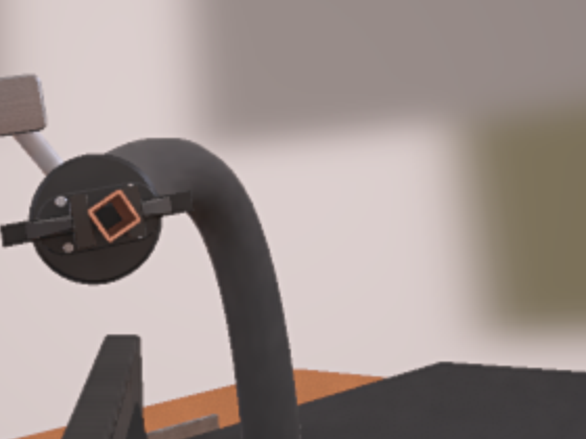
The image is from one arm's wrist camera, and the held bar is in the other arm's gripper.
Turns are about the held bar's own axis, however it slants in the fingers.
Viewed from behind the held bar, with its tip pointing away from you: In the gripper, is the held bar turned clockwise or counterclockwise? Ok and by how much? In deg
24° clockwise
